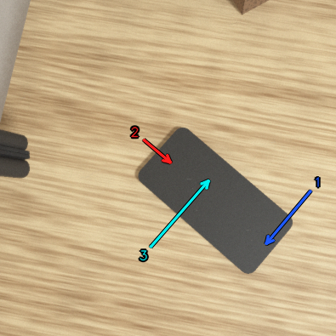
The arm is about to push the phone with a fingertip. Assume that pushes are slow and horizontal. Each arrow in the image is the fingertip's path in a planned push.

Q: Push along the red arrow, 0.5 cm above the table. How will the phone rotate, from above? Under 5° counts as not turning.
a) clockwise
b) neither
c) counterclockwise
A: b
